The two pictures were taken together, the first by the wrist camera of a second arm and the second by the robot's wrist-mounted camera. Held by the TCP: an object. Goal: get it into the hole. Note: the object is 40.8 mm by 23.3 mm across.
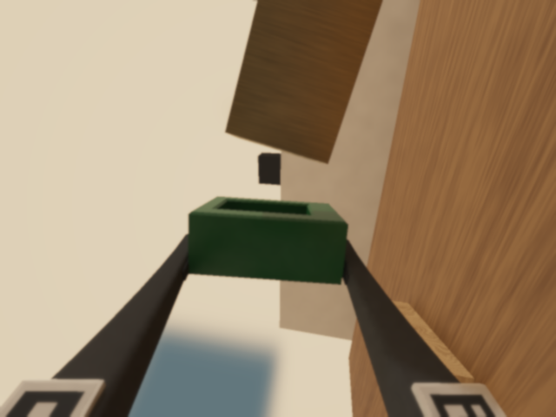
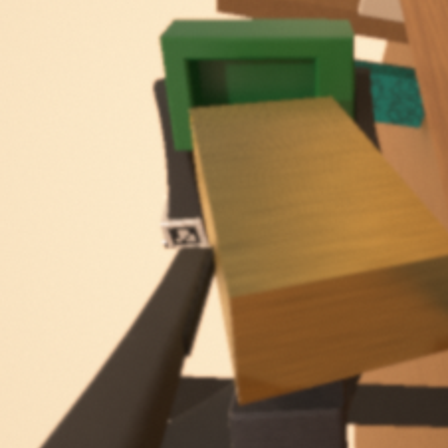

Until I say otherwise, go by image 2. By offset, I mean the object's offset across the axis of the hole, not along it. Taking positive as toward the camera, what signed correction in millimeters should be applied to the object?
+4 mm
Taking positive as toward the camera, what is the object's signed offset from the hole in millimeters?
-4 mm
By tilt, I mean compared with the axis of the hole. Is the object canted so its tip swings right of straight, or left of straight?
Left
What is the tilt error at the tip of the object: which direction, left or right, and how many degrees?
Left, 13°
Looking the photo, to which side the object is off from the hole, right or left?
Right
